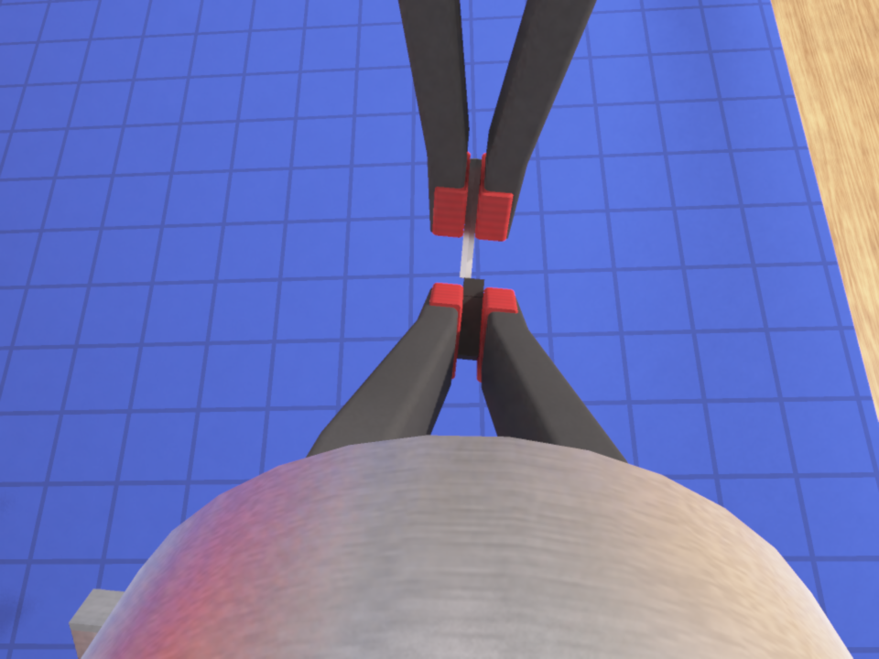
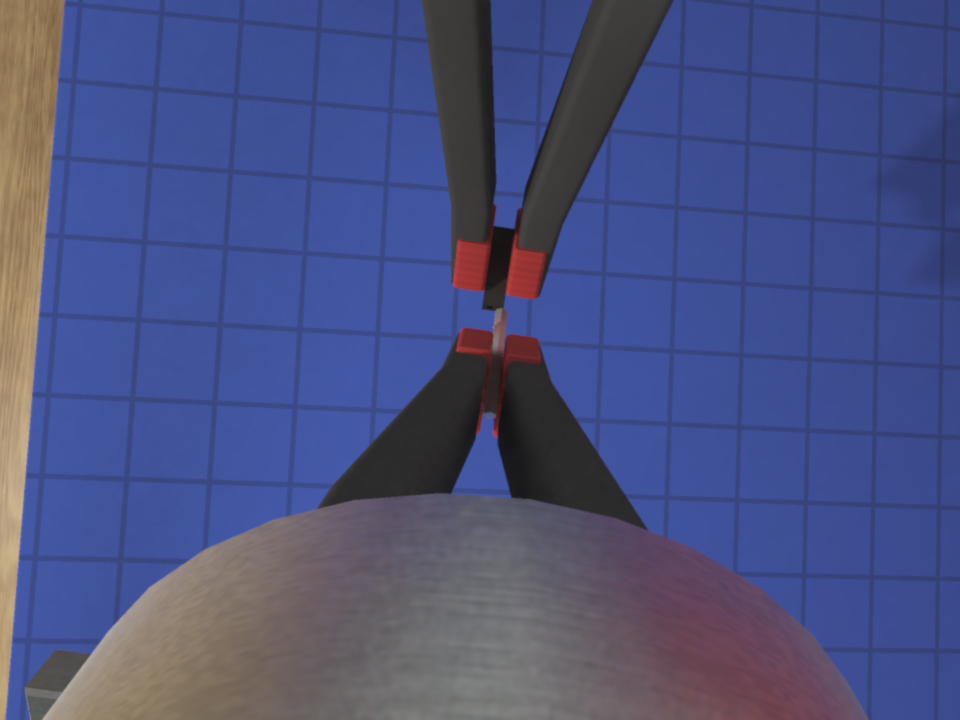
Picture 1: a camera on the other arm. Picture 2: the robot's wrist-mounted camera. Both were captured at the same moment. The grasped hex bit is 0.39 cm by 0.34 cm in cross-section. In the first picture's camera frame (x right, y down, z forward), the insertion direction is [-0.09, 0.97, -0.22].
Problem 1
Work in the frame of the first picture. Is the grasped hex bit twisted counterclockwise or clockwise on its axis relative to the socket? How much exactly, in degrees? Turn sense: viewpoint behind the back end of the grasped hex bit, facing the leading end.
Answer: Unclear from this view: somewhere between 11° clockwise and 26° counterclockwise. A closer look or another angle would help.

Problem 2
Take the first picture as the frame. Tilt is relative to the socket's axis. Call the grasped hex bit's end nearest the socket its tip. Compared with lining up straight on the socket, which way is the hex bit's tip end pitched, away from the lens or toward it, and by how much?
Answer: Away from the lens, 24°

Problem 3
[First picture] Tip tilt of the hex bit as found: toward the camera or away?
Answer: As found, the tip is tilted 24° away from the camera.
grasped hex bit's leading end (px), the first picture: (465, 278)
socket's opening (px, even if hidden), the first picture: (473, 281)
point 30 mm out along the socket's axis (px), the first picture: (481, 192)
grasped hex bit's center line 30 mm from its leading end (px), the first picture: (474, 178)
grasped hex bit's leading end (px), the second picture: (501, 311)
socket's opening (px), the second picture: (492, 307)
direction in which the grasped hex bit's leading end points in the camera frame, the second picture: [0.11, -0.82, 0.56]
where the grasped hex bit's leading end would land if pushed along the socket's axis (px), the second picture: (501, 308)
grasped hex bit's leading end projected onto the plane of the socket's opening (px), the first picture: (464, 280)

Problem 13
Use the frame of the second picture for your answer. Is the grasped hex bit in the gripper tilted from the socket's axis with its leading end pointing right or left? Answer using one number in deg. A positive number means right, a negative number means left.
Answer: -1
